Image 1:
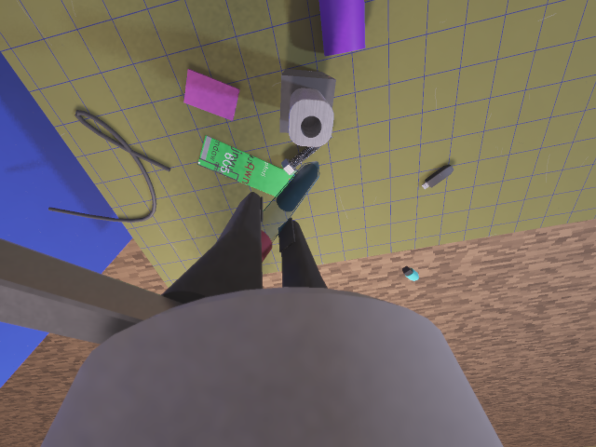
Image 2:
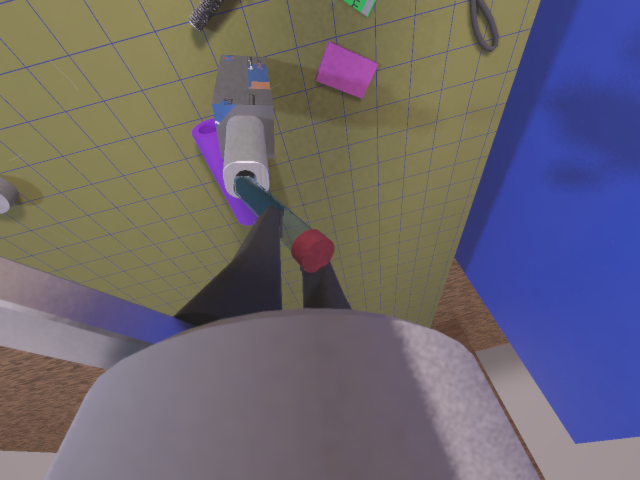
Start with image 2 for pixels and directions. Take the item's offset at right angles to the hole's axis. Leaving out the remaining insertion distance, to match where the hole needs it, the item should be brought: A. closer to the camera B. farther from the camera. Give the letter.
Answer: B

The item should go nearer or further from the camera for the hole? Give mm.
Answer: Further, 13.7 mm.

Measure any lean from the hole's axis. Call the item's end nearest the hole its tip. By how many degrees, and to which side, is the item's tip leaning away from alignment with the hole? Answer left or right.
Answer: 23 degrees, left

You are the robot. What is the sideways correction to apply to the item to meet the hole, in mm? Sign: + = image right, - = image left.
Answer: +4.8 mm

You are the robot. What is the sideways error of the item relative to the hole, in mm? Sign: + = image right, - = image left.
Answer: -4.8 mm

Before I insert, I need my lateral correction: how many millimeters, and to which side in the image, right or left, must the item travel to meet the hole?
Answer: 4.8 mm, right

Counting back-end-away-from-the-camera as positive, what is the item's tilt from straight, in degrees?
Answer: -14 degrees

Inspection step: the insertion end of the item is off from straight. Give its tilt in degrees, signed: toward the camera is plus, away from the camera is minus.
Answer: -14°

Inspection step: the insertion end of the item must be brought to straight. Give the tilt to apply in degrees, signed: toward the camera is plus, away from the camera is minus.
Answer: 14°
